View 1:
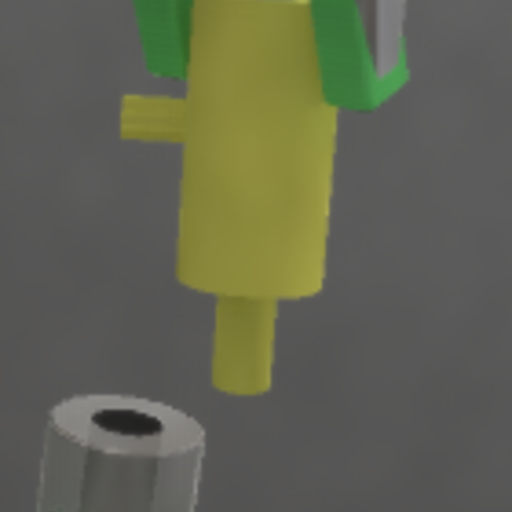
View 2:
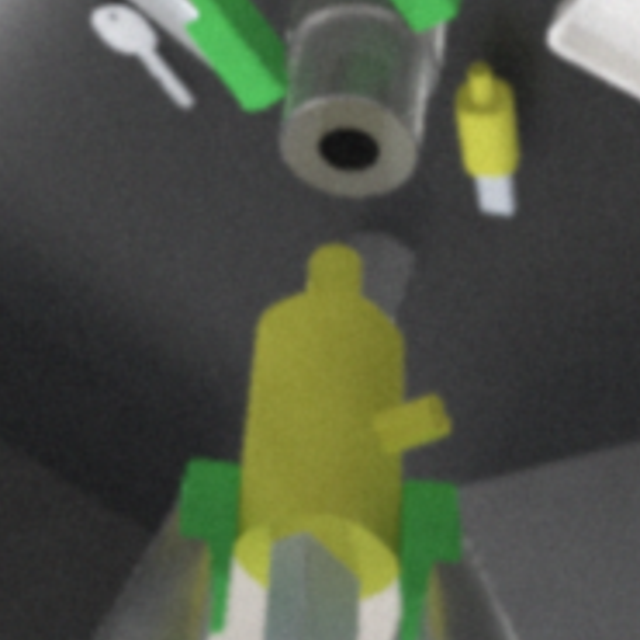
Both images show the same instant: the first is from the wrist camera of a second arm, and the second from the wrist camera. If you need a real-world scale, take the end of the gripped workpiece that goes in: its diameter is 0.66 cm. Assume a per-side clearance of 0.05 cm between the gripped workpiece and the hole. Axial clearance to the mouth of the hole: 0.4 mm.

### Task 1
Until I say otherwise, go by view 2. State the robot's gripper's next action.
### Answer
Swing the gripped workpiece's tail end 3° to the left and 3° away from the viewer, pivoting on its tip. Shift the gripped workpiece 19.9 mm toward the viewer. Then guide it straight in.
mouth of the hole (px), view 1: [127, 422]
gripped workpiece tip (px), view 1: [240, 385]
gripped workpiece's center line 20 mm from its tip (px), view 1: [253, 213]
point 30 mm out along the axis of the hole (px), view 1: [166, 140]
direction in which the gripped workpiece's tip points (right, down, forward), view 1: [-0.05, 0.97, 0.26]
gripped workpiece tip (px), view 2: [336, 262]
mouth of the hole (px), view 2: [348, 149]
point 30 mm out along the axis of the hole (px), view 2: [319, 352]
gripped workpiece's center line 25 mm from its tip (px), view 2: [326, 419]
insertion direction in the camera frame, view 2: [0.13, -0.74, 0.66]
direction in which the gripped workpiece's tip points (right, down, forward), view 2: [0.06, -0.71, 0.70]
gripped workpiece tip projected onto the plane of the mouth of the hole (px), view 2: [336, 260]
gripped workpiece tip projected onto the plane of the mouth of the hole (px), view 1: [239, 388]

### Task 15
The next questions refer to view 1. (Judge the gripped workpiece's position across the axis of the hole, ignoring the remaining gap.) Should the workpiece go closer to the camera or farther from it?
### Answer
Closer
